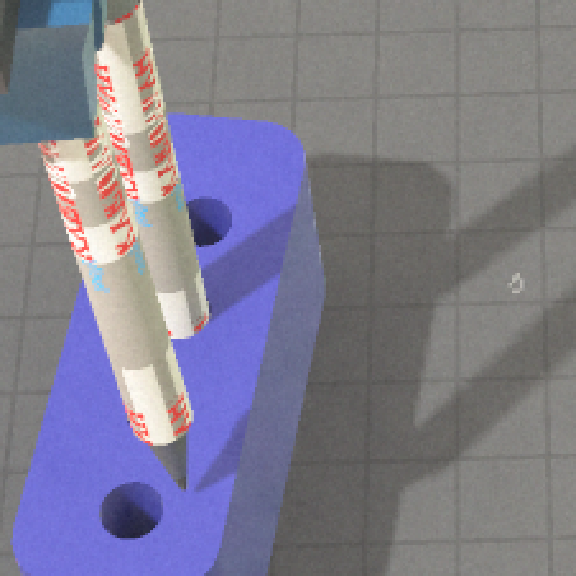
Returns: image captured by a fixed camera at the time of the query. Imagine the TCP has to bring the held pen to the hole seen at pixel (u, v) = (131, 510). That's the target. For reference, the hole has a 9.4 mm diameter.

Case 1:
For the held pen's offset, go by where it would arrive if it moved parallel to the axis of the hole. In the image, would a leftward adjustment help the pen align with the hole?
Yes
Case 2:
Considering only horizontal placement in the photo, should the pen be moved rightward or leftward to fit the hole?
It should be moved leftward.
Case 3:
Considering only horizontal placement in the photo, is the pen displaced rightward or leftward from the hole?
It's displaced rightward.
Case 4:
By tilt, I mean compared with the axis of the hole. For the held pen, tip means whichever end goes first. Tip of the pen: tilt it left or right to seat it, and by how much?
Left by 2°
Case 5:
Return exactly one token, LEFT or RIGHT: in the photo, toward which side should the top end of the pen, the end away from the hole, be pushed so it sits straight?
RIGHT
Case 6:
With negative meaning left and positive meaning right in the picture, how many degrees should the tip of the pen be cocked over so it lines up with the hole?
-2°
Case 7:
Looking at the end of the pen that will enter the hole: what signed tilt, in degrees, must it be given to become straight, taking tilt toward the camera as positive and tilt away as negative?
-5°
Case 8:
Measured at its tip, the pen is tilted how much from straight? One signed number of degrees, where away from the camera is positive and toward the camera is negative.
-5°
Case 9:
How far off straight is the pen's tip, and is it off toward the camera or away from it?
5°, toward the camera
